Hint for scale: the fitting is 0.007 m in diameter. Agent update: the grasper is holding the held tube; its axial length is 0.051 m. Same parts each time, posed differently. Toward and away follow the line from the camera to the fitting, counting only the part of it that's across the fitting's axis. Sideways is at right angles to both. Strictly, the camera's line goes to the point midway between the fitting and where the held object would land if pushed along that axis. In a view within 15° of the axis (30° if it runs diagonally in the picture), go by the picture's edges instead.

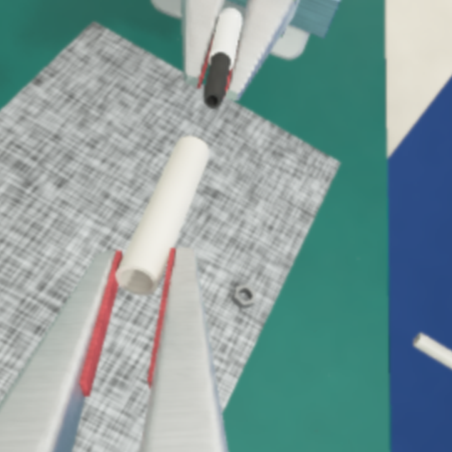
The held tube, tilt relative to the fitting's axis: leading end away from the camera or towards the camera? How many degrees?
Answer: 5° towards
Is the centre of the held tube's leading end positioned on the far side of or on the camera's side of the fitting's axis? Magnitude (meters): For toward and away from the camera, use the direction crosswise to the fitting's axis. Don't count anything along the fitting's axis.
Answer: 0.003 m to the far side
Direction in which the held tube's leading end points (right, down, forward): [0.14, -0.68, 0.72]
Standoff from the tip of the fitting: 0.025 m

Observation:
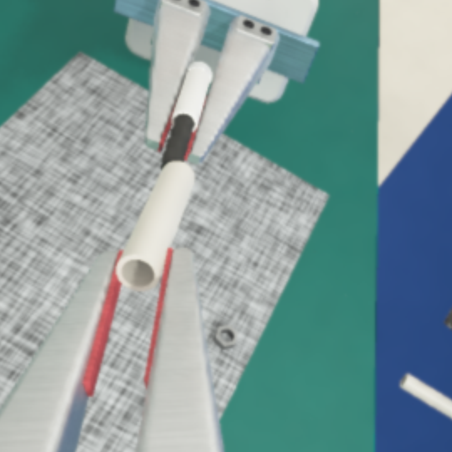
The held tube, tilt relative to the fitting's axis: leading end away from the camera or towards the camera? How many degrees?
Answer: 8° away
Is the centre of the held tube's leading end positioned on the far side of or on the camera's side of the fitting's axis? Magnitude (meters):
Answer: 0.002 m to the camera's side
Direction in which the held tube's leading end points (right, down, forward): [0.03, -0.52, 0.85]
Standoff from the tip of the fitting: 0.005 m

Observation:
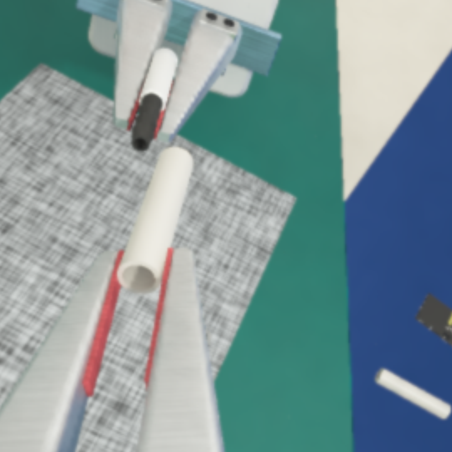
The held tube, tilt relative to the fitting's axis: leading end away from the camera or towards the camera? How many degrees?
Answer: 2° towards
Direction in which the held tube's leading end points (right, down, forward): [0.03, -0.62, 0.78]
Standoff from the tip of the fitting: 0.011 m

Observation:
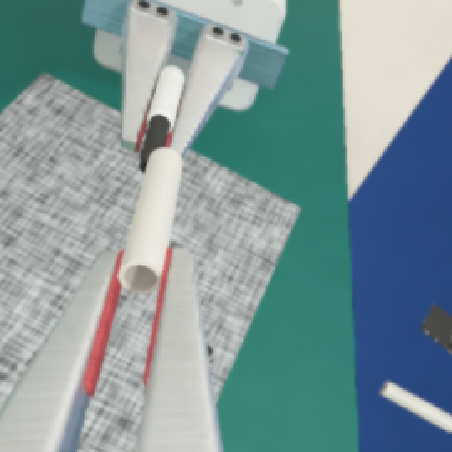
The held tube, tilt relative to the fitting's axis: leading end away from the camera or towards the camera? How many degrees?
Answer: 0°
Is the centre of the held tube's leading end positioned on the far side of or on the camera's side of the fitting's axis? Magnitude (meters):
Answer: 0.005 m to the camera's side
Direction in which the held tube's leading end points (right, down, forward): [-0.04, -0.62, 0.79]
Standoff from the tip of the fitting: 0.003 m

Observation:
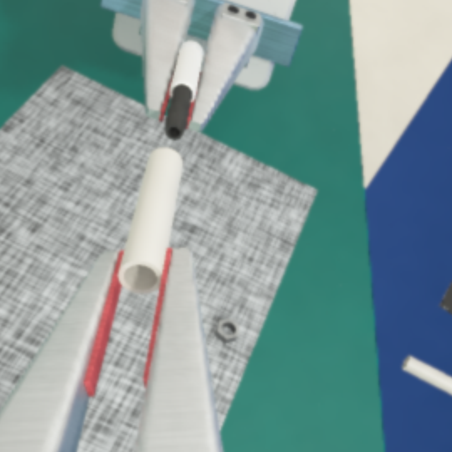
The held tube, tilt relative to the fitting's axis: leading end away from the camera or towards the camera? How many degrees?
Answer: 0°
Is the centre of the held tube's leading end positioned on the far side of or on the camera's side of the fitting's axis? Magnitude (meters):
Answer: 0.001 m to the far side
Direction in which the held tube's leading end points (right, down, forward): [-0.04, -0.61, 0.79]
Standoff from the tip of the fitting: 0.016 m

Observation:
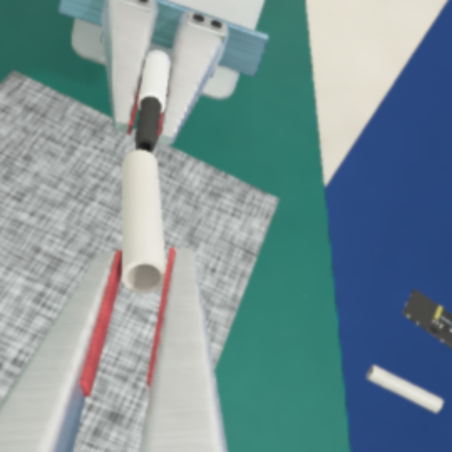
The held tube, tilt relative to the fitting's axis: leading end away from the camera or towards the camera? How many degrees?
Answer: 2° away
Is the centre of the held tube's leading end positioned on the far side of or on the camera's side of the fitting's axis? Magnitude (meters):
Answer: 0.002 m to the far side
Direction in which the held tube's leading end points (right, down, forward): [-0.20, -0.60, 0.78]
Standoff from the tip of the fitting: 0.008 m

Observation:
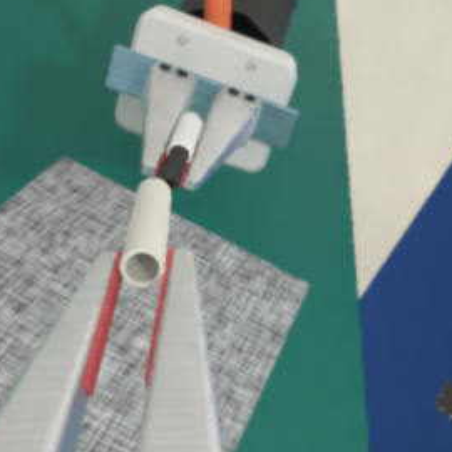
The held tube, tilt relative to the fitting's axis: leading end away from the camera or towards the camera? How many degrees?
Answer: 5° away
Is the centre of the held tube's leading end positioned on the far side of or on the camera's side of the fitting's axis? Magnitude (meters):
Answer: 0.002 m to the far side
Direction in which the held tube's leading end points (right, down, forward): [-0.14, -0.41, 0.90]
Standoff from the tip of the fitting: 0.006 m

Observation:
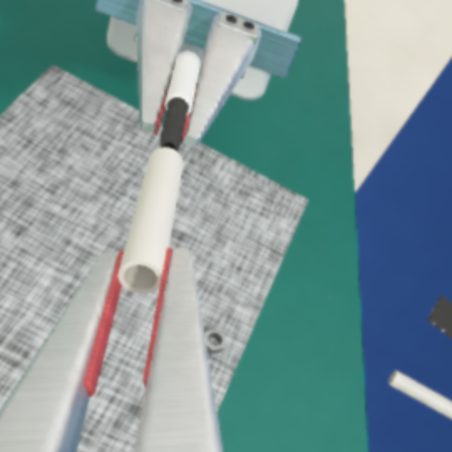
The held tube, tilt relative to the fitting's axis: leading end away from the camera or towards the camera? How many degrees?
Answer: 0°
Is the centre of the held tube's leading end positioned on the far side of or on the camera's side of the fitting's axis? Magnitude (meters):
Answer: 0.000 m
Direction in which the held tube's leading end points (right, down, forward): [-0.04, -0.62, 0.79]
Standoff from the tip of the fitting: 0.009 m
